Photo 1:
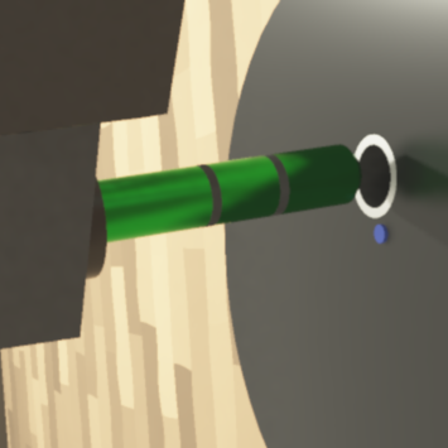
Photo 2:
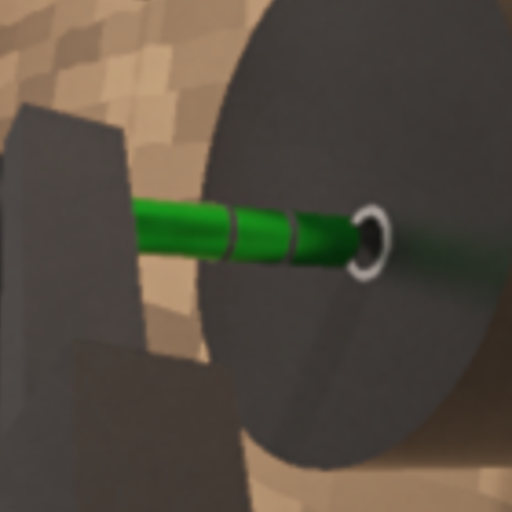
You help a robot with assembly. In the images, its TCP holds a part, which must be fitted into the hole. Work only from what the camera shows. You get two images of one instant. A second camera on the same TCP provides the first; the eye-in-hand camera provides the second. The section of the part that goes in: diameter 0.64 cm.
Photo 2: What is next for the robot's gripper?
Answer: Swing the part's rear end 4° up in the image and 4° toward the camera, pivoting on its tip. Shift the part 1 mm away from the camera. Then slide it straight in.
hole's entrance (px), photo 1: (373, 176)
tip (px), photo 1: (349, 173)
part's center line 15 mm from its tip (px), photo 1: (220, 193)
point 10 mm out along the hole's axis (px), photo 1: (286, 182)
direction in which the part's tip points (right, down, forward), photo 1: [0.96, -0.17, 0.24]
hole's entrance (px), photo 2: (367, 242)
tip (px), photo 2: (350, 242)
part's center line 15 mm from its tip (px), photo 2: (237, 234)
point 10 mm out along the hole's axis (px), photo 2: (299, 232)
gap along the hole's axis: 3 mm
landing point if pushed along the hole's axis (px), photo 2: (369, 245)
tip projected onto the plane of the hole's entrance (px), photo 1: (374, 171)
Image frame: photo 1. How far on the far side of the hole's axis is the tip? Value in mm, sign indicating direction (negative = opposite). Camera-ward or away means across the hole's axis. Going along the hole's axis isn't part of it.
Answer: 0
